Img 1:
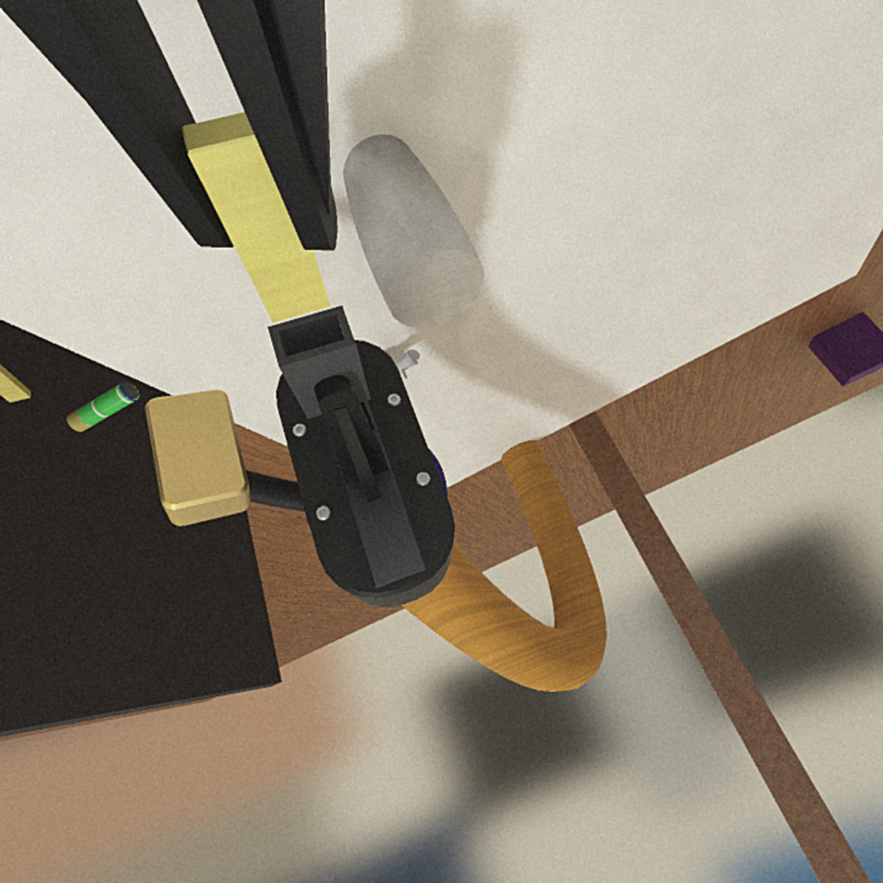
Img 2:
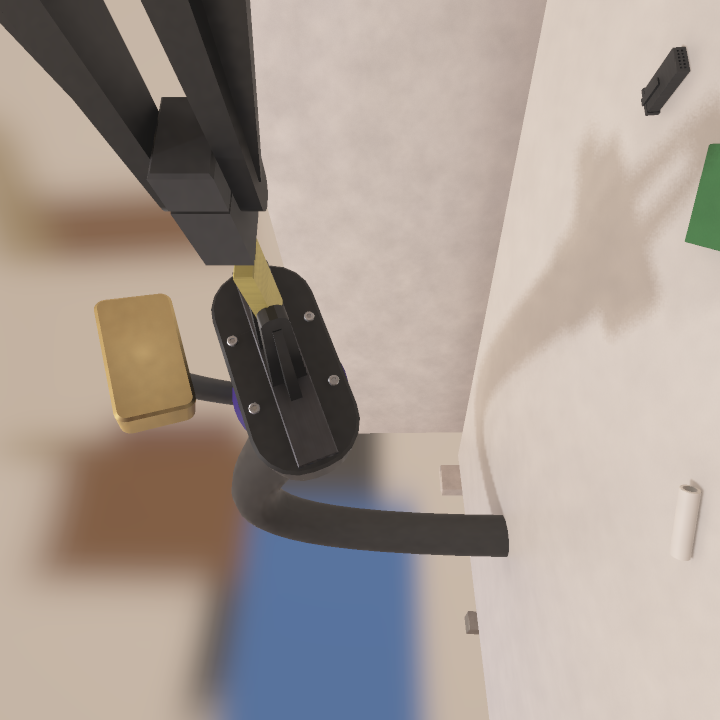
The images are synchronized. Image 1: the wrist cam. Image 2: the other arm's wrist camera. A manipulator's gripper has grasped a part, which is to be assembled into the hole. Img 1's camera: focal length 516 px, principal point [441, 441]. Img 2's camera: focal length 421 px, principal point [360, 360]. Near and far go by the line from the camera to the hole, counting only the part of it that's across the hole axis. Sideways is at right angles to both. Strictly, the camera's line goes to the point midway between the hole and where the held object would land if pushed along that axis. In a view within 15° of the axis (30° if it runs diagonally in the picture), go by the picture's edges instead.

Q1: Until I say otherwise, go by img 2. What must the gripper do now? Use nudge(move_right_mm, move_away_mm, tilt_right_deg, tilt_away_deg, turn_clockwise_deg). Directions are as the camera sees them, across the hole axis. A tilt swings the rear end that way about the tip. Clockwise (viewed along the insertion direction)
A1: nudge(0.3, -0.2, 0, 0, 0)

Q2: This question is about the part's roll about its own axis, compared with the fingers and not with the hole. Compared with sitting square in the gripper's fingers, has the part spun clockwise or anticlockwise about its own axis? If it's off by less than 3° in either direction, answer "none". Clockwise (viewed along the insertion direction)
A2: Anticlockwise

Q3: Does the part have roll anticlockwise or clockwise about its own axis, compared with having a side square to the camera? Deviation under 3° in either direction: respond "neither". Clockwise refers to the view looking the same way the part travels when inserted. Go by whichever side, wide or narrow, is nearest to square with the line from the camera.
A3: Anticlockwise

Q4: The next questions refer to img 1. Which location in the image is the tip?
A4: [299, 305]

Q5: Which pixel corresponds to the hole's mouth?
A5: [311, 335]

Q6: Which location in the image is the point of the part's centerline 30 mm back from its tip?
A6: [251, 185]

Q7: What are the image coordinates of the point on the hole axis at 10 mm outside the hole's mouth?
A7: [300, 308]

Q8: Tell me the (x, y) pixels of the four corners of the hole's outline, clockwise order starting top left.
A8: [278, 331], [336, 314], [344, 339], [285, 357]

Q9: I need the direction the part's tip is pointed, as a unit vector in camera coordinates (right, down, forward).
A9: [-0.01, 0.37, 0.93]

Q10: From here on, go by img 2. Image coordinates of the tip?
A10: [244, 257]

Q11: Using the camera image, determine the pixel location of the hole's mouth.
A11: [233, 231]

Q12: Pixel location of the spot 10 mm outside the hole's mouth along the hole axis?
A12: [244, 254]

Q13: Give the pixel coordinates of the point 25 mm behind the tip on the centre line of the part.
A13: [265, 298]

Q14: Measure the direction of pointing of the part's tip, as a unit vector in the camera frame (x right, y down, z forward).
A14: [0.00, -0.29, -0.96]

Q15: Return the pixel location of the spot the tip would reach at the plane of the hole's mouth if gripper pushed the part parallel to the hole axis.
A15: [231, 232]

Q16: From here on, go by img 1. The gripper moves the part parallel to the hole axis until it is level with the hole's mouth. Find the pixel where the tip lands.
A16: [311, 336]
